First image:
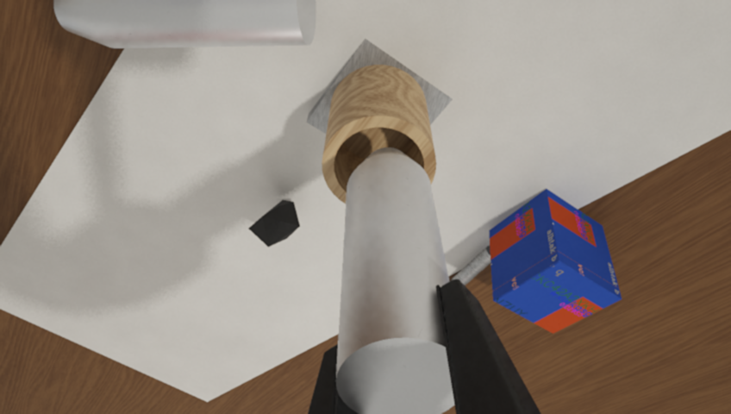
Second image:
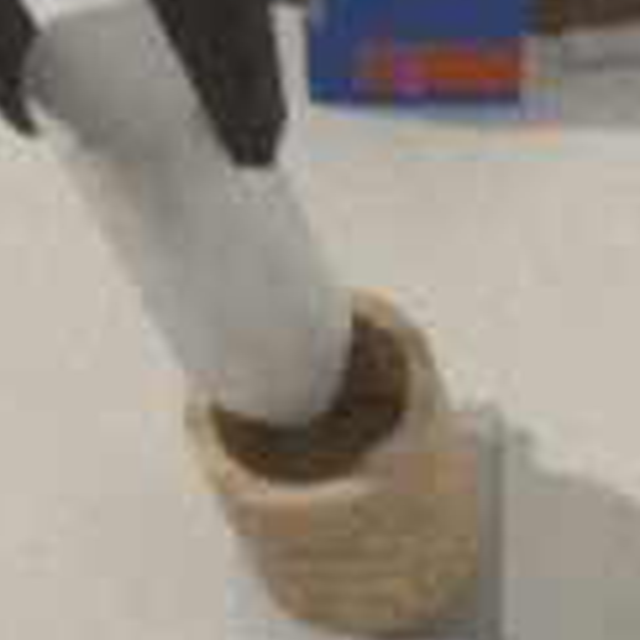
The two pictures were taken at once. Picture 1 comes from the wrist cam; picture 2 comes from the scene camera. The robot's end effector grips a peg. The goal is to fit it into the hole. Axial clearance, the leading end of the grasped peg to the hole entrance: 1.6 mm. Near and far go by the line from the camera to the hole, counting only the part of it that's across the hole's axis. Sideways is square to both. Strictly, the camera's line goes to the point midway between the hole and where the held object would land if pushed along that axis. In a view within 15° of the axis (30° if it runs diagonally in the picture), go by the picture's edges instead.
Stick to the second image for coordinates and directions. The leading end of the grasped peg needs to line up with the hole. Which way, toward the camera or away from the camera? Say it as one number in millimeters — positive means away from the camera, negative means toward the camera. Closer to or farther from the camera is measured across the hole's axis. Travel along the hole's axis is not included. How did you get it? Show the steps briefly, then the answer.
The second image: leading end at [291, 384], hole at [310, 396]
The first image: leading end at [387, 166], hole at [378, 167]
Let g be the gap along the axis, d the offset away from the second image's camera, and s the offset to the right in the second image
s ≈ -2.0 mm
In the second image it looks 2.9 mm out along the axis: 0.53 g + 0.85 d = 2.9
In the first image it looks 2.9 mm across the axis (right is positive): 0.97 d - 0.25 s = 2.9
Solving: g = 1.5 mm, d = 2.5 mm
Answer: -2.5

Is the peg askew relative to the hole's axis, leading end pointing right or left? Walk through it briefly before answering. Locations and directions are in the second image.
Leading end at [291, 384]
50 mm back along its center line: [203, 222]
If it were straight, that would be at [218, 218]
The difference has a component of 14.9 px left
At about 6.8 px/mm, that's 14.9 / 6.8 = 2.2 mm
Its back end leans asin(2.2 / 50) = 3° that way, so its leading end points right
Answer: Right

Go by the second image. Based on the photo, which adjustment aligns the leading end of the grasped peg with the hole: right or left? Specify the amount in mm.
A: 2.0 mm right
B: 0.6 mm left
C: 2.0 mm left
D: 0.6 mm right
A
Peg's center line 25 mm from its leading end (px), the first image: [389, 206]
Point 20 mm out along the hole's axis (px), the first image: [379, 200]
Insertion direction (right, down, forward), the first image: [0.02, -0.59, 0.81]
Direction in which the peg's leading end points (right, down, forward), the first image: [0.00, -0.56, 0.83]
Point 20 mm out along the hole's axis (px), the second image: [282, 333]
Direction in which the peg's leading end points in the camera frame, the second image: [0.19, 0.44, 0.88]
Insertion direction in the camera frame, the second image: [0.14, 0.46, 0.88]
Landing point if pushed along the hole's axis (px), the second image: [293, 389]
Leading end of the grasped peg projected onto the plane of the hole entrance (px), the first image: [387, 164]

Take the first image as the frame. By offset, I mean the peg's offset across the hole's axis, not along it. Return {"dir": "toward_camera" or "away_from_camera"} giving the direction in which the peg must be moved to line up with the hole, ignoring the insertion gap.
{"dir": "away_from_camera"}

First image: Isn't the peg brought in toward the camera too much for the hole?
Yes
